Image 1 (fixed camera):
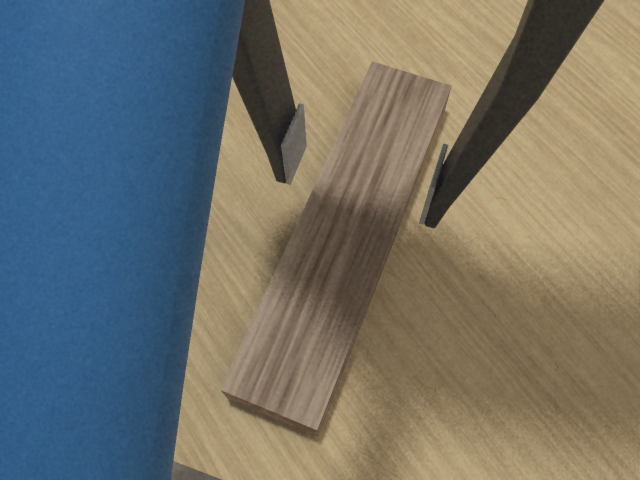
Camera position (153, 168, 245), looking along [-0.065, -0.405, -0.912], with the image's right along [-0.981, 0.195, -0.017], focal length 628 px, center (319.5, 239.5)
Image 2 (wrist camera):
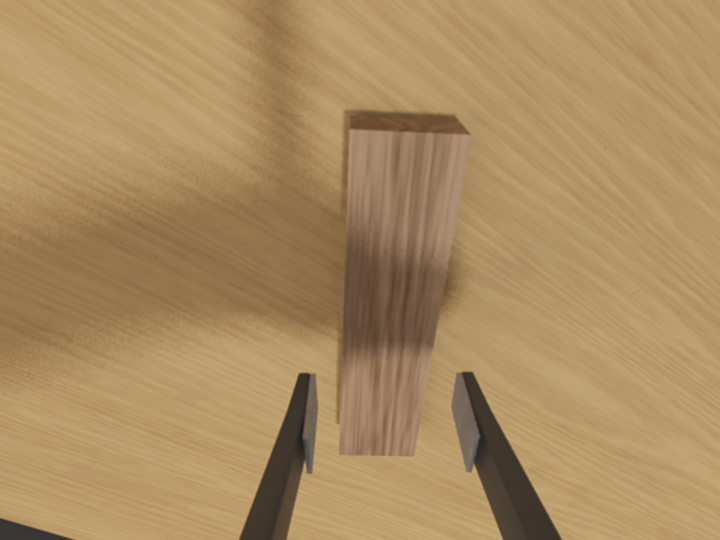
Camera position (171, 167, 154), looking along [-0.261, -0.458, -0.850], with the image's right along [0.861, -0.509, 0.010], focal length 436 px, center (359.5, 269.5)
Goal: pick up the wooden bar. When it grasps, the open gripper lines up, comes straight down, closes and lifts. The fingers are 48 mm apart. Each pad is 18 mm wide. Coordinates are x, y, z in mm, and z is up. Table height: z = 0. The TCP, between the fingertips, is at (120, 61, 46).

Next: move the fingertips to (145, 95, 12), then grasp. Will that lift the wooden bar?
Yes

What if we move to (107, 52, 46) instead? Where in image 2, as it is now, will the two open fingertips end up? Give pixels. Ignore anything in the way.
(299, 418) and (429, 416)

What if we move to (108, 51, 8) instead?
(311, 348) and (420, 348)

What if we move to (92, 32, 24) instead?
(303, 415) and (411, 414)
